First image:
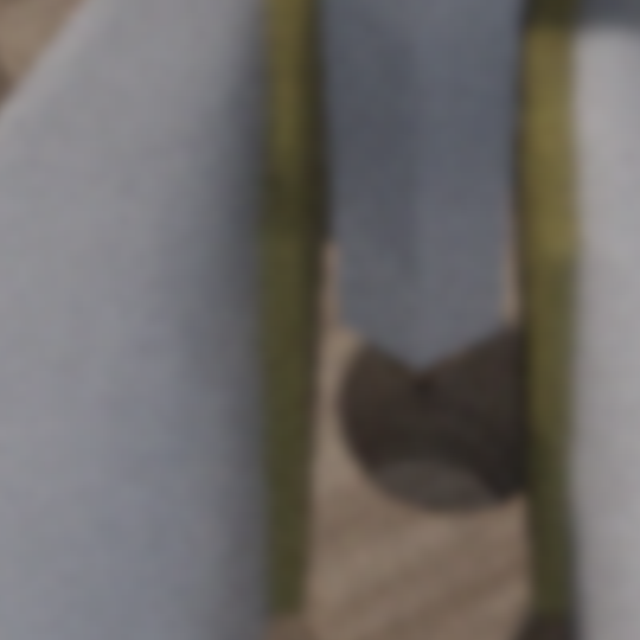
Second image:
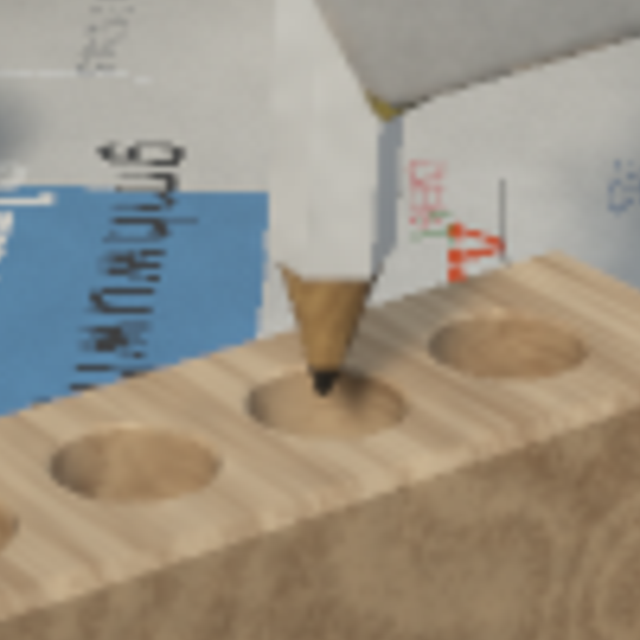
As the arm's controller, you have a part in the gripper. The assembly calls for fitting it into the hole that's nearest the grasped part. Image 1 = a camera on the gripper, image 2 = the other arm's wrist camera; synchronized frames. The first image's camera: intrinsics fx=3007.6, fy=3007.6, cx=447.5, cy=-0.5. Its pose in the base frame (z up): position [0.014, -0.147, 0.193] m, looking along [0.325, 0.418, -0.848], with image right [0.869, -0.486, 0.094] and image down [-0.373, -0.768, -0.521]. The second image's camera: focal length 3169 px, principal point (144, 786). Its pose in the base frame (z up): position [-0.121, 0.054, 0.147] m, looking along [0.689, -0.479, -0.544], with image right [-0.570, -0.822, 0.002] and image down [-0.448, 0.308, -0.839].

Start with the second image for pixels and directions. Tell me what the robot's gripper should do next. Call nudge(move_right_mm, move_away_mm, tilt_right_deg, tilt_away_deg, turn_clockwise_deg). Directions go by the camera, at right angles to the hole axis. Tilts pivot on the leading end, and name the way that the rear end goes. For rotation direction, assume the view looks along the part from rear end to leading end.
nudge(0.3, 2.1, -1, 5, 0)
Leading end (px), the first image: (421, 383)
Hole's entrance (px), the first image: (454, 405)
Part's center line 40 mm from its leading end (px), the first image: (422, 25)
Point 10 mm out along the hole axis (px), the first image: (471, 332)
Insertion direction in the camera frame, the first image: [-0.09, 0.52, 0.85]
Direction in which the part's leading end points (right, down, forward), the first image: [-0.01, 0.52, 0.85]
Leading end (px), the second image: (323, 395)
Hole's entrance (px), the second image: (326, 400)
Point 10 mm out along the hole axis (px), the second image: (330, 287)
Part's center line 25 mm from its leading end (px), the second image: (338, 110)
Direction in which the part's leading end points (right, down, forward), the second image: [-0.01, 0.79, 0.61]
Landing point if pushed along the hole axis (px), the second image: (322, 411)
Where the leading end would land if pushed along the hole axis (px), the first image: (419, 394)
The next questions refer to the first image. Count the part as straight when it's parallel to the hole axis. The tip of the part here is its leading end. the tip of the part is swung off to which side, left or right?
right
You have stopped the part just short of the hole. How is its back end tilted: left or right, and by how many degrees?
Left, 4.8°
